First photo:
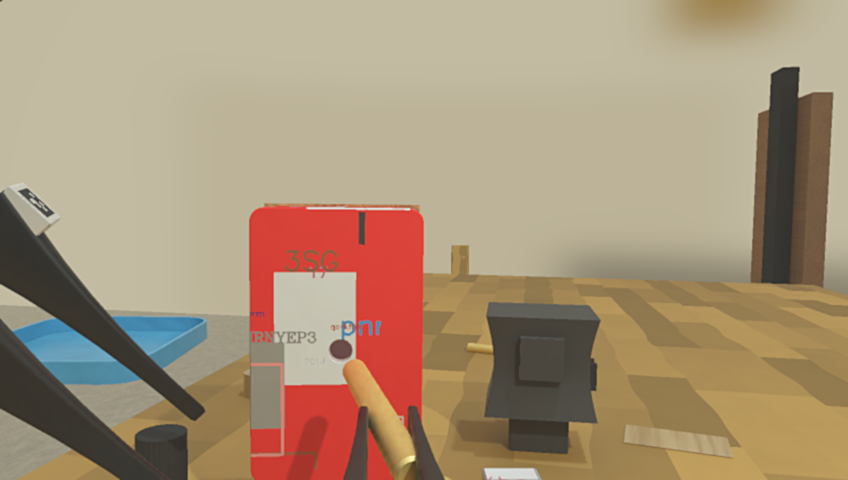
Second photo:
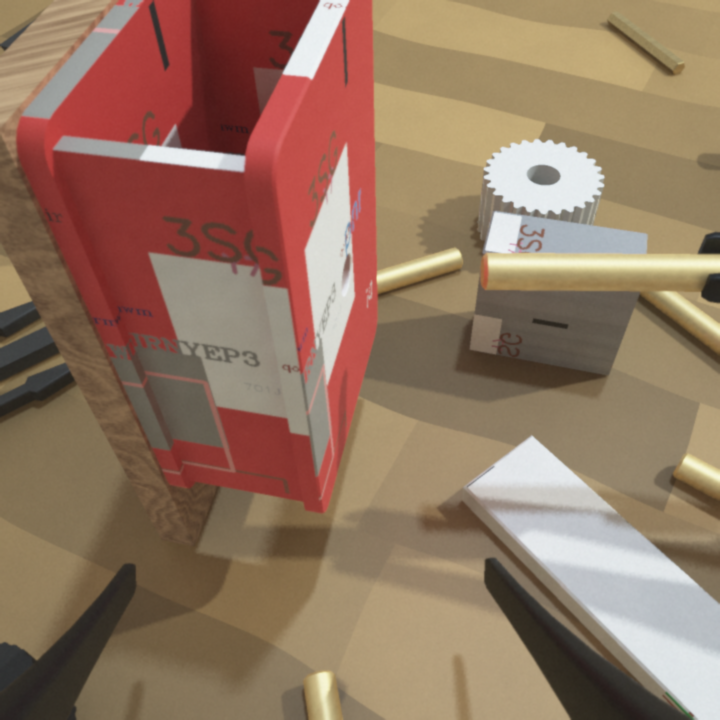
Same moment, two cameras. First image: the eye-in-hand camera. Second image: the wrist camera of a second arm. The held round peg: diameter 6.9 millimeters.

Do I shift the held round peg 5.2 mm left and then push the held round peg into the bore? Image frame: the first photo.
No. Swing the held round peg's back end 11° left, pivoting on its tip. Then make that move, and slide it straight in.
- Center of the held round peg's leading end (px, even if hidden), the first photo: (353, 370)
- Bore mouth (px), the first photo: (340, 351)
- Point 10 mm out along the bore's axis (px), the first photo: (338, 358)
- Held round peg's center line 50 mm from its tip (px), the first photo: (390, 435)
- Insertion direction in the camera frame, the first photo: [-0.08, -0.06, 0.99]
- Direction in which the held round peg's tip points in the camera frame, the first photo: [-0.27, -0.08, 0.96]
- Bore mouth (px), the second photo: (346, 274)
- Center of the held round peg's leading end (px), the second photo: (482, 271)
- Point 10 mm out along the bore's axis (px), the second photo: (398, 281)
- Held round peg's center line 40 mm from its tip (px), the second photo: (698, 273)
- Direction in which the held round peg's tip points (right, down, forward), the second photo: [-1.00, -0.01, 0.04]
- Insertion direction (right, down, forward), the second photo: [-0.98, -0.15, 0.16]
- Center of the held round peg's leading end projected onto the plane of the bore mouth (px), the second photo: (352, 254)
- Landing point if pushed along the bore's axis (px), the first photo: (356, 349)
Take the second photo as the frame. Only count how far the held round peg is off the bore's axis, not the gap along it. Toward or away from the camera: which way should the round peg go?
Toward the camera
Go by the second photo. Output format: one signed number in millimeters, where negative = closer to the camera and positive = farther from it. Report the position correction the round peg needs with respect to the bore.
-3.4
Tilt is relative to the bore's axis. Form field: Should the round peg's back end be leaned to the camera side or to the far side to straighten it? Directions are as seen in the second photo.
The back end should be leaned 8° to the camera side.
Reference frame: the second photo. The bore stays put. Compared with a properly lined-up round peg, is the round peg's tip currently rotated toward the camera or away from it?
The tip is rotated 8° toward the camera.
